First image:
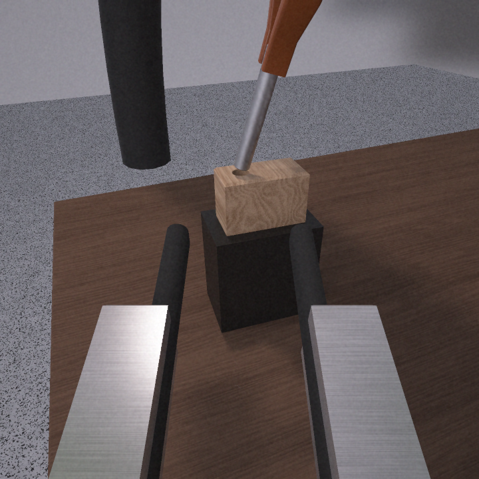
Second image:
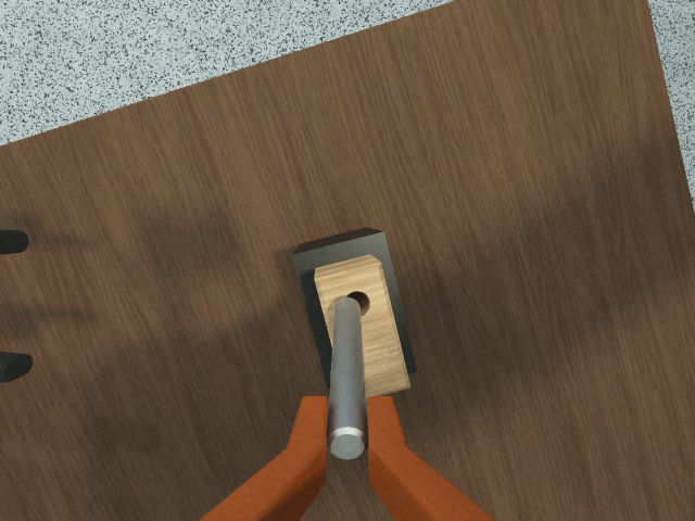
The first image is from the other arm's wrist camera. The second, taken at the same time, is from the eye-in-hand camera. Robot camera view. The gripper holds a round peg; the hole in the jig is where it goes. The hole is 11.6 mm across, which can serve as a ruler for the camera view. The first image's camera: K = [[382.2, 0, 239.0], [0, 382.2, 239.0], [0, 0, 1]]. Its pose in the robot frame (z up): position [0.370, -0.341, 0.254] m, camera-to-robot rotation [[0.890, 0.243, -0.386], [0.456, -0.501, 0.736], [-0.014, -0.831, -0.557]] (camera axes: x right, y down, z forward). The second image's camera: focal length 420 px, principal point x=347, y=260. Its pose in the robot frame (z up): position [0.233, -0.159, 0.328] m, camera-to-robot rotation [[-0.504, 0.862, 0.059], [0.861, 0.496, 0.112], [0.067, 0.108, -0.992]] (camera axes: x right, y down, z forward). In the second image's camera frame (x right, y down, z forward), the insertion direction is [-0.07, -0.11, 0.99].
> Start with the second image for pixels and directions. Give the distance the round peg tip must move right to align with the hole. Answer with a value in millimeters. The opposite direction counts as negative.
4.5

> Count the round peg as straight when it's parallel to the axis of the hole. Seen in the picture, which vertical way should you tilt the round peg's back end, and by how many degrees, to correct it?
Up, 16°

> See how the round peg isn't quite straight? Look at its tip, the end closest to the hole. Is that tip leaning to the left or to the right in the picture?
Right

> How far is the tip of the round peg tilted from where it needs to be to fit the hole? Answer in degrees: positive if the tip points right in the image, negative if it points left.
+4°
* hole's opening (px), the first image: x=240, y=172
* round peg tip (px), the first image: x=241, y=167
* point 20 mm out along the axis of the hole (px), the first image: x=240, y=143
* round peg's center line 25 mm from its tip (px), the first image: x=251, y=132
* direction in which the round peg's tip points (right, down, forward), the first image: [-0.26, 0.77, 0.58]
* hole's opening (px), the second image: x=356, y=304
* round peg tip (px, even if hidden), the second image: x=347, y=307
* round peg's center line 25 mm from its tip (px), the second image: x=347, y=339
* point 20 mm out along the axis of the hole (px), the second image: x=361, y=315
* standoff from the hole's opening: 5.2 mm
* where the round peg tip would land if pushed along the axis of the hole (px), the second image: x=346, y=305
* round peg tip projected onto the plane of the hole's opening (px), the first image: x=241, y=174
